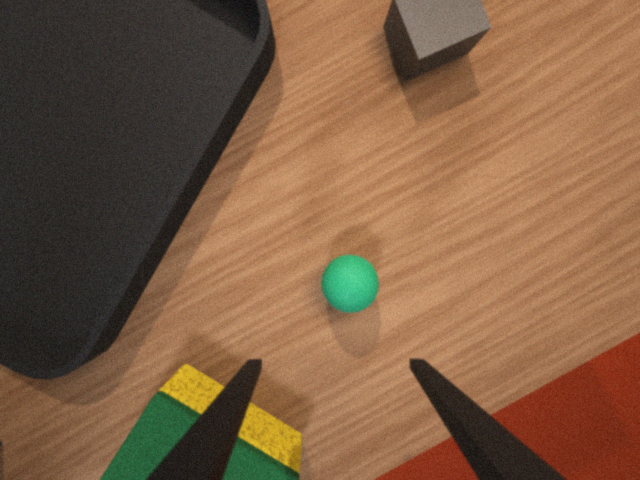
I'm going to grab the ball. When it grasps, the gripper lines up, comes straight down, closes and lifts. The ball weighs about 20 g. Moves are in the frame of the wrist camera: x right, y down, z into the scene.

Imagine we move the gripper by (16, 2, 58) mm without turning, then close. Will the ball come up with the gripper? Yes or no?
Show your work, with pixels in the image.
Open fingertips: (304, 326) and (403, 326)
Their height above the table: 20 mm
Way in: clear.
Between the pads: nothing. They close 8 mm to the side of it.
Answer: No

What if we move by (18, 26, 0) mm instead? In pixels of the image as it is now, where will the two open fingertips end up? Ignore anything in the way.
(300, 419) and (447, 418)

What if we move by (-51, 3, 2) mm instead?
(156, 367) and (303, 367)
